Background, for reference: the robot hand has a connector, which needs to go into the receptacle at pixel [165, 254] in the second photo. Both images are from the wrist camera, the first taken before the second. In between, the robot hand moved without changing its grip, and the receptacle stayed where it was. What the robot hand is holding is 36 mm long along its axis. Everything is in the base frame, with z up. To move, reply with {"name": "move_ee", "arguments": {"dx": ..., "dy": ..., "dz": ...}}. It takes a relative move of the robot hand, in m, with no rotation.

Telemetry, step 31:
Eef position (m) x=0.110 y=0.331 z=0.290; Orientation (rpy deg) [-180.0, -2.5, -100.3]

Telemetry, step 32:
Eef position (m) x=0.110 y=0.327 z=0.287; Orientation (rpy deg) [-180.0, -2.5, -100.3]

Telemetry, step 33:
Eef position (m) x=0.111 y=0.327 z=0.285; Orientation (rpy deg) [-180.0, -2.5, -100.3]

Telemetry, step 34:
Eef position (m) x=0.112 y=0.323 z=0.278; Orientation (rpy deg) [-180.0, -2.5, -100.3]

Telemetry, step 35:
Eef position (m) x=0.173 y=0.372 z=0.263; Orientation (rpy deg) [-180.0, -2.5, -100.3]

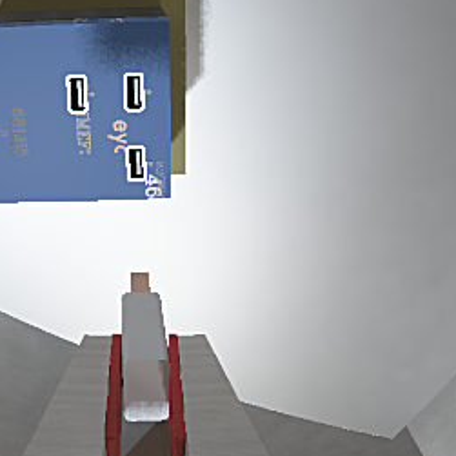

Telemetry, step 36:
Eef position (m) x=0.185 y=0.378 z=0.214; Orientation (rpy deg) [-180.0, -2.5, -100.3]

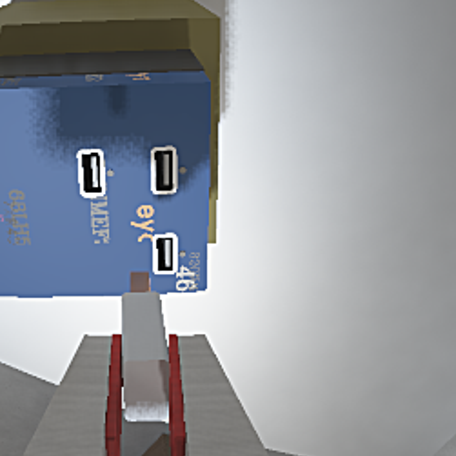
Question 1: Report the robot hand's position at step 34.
x=0.112 y=0.323 z=0.278
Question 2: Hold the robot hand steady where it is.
{"name": "move_ee", "arguments": {"dx": 0.000, "dy": 0.000, "dz": 0.000}}
